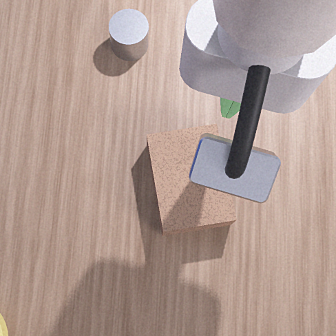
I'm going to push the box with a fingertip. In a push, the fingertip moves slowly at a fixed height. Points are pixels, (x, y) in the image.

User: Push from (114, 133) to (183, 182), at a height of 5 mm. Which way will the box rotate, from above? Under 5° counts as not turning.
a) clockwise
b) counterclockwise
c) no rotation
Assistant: a
